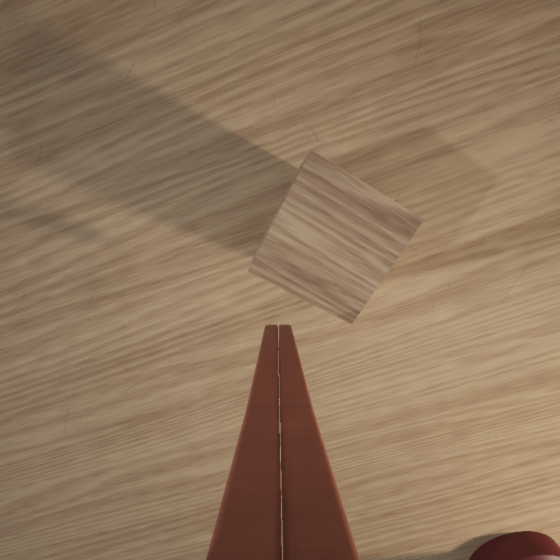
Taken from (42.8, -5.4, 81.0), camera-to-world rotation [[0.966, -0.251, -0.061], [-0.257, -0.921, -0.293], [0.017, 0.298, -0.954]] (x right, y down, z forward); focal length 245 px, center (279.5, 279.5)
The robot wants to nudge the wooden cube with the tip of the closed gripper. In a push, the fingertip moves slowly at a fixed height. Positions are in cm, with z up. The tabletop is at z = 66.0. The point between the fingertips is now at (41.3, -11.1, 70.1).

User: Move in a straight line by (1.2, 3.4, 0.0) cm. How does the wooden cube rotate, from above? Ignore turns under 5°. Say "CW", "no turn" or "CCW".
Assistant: CW
